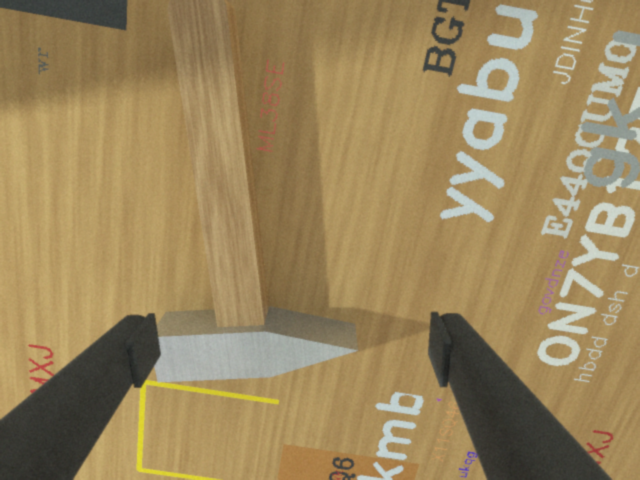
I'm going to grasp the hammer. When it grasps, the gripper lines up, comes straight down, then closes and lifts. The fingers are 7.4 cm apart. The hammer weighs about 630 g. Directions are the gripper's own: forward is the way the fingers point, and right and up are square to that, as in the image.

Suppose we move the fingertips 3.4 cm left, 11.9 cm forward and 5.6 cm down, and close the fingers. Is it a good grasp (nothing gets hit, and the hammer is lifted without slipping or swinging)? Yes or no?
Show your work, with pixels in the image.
Open fingertips: (185, 310) and (317, 309)
Their height above the table: 1.5 cm
Way in: clear.
The fingers overlap it by 1.4 cm from their tips.
Width at the pads: 2.5 cm
Once gripped, the pads press on it head-on.
Weight: about 630 g
Center of mass: (238, 329), 1.2 cm horizontally from the middle of where it's gripped
The pads can hold that.
Answer: Yes

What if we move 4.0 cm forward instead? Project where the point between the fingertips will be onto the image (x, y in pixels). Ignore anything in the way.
(300, 274)
